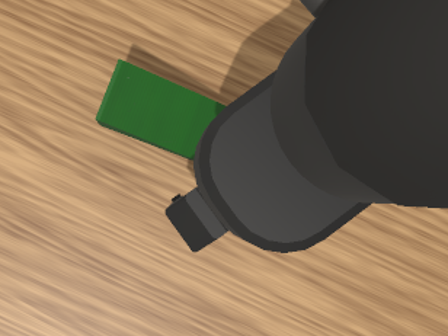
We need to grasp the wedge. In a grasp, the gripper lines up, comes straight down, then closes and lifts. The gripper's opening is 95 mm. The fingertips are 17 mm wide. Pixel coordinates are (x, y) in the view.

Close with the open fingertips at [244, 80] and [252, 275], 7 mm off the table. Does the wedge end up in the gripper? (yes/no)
no
